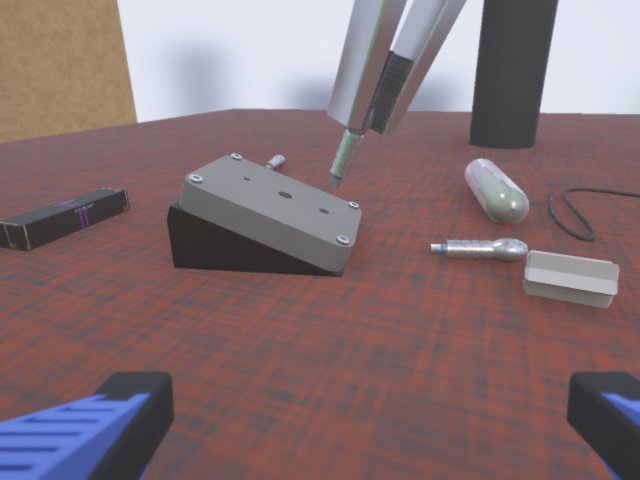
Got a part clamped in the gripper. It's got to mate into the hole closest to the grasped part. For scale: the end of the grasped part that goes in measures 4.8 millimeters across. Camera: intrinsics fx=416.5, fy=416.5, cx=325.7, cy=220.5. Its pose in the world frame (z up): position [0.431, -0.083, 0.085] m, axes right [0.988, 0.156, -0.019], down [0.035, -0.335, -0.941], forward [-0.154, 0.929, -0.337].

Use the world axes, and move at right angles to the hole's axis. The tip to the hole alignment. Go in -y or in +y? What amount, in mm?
0.0 mm
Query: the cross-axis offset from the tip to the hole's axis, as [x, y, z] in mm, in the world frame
[0.0, 0.0, 0.0]
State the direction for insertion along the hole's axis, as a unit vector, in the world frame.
[-0.37, 0.00, -0.93]
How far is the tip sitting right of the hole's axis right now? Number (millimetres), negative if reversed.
0.0
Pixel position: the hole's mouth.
[323, 211]
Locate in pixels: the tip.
[333, 186]
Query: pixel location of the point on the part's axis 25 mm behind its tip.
[352, 139]
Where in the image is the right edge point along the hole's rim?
[328, 213]
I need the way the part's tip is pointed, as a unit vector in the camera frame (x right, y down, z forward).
[-0.35, 0.86, 0.37]
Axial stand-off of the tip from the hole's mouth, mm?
13.9 mm
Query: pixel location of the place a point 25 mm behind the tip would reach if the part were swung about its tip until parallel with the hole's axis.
[352, 139]
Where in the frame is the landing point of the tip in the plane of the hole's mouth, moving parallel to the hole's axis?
[324, 211]
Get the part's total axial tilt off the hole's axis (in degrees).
0°
